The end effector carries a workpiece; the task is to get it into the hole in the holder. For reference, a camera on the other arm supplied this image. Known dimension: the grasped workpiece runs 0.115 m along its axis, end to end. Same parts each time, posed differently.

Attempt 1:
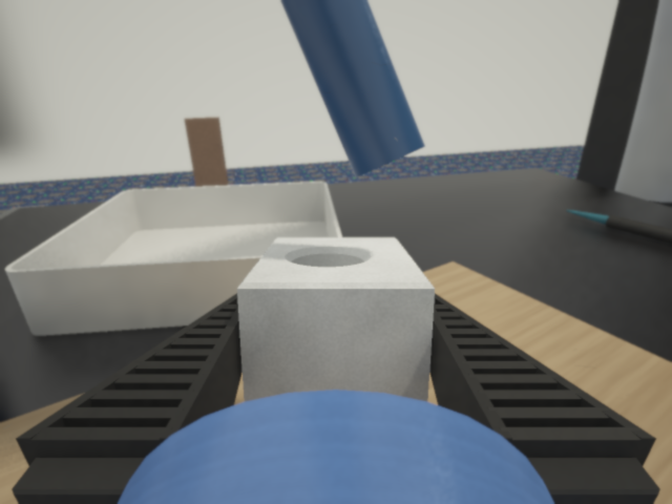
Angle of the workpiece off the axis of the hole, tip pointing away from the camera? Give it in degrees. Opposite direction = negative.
-2

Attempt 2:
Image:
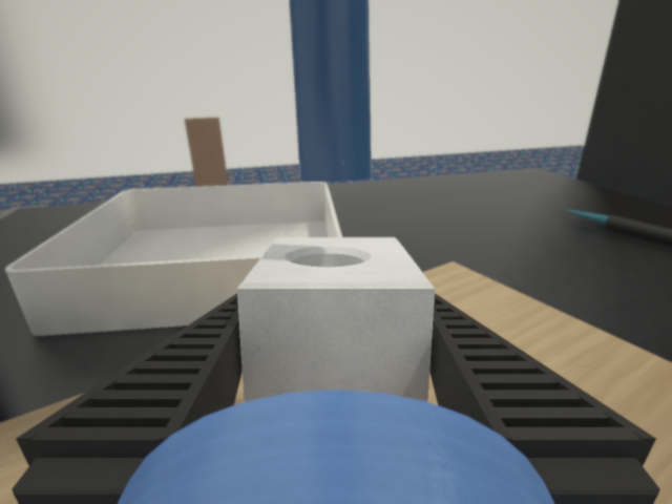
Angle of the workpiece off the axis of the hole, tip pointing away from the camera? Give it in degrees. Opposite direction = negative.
2

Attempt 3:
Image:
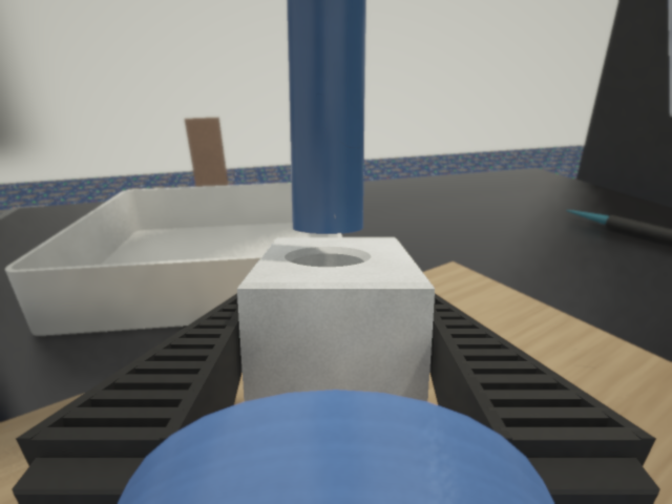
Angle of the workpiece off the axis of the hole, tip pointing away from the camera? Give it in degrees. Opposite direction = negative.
0

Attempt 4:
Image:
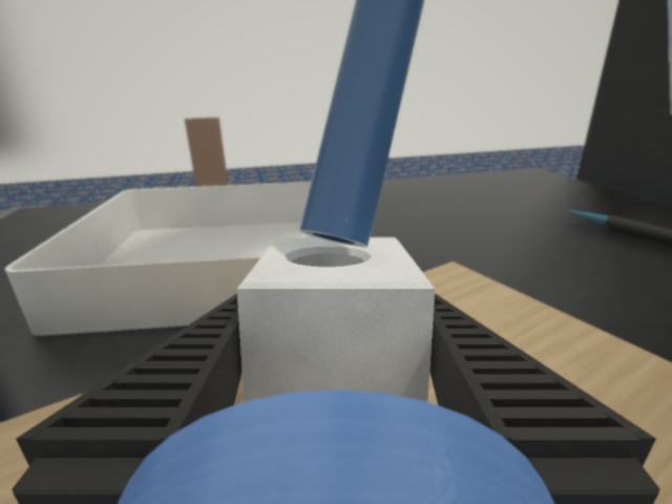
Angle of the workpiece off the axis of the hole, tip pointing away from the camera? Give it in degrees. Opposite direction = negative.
-17

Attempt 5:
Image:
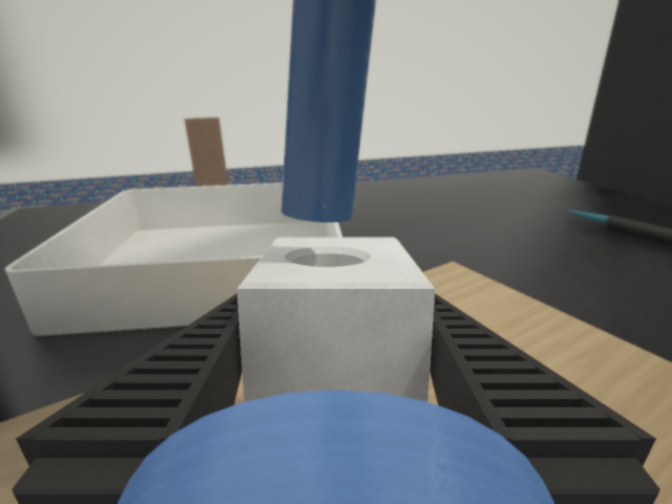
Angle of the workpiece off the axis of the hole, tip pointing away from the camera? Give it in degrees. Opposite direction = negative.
5

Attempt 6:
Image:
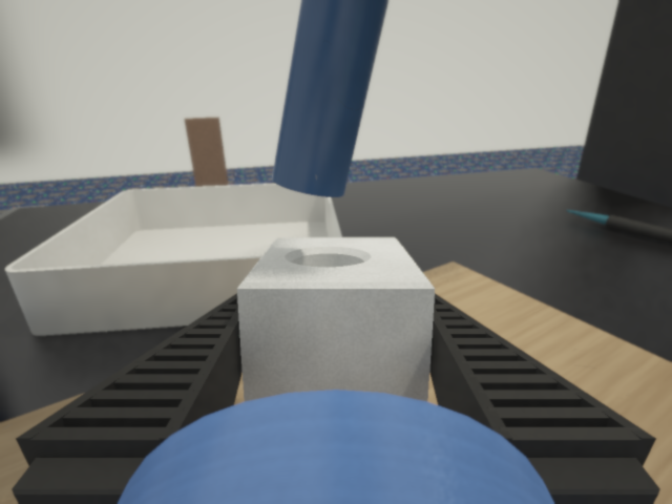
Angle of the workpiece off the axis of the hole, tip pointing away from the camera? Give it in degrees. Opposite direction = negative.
7
